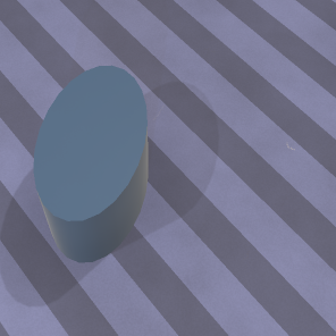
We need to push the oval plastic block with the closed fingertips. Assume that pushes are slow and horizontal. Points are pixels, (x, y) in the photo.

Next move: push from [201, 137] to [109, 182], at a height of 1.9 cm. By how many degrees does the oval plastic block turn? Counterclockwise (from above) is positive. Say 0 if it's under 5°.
-28

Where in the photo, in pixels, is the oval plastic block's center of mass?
[95, 163]

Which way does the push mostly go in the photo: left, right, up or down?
left
